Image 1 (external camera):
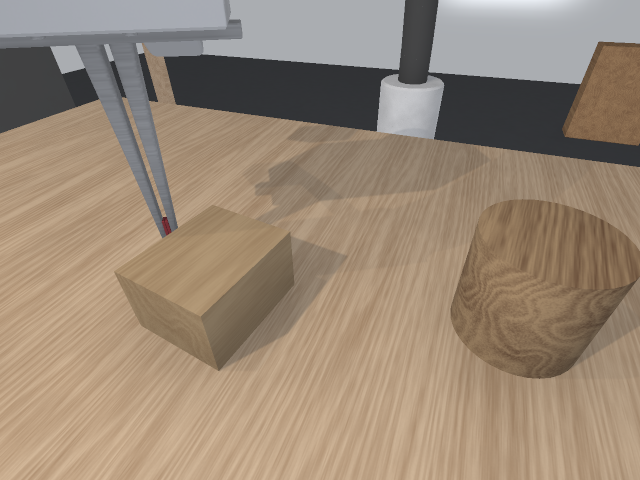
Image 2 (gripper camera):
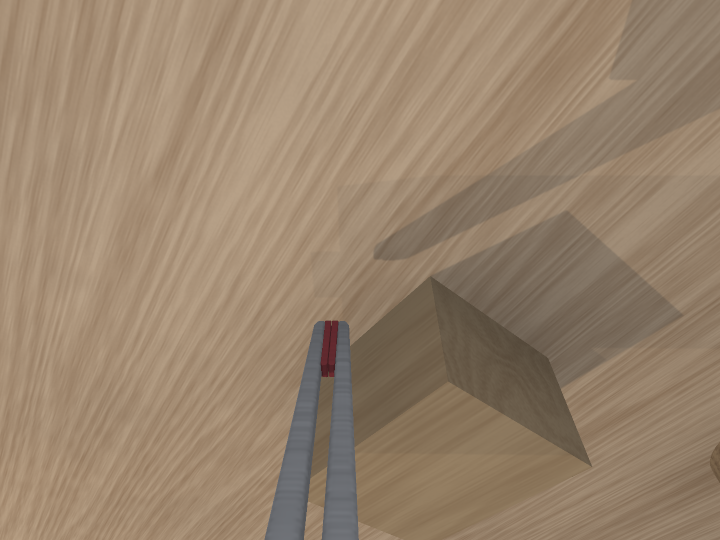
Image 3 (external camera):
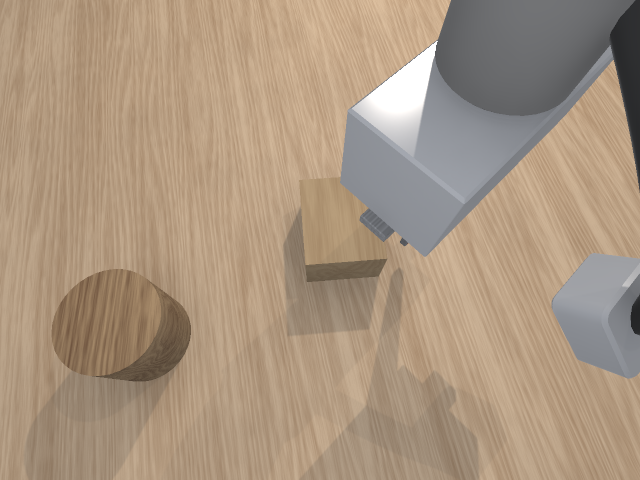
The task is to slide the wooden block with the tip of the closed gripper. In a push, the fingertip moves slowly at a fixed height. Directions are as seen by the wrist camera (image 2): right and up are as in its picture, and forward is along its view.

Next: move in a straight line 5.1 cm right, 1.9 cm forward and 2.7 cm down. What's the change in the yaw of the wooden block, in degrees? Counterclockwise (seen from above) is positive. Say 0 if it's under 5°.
-44
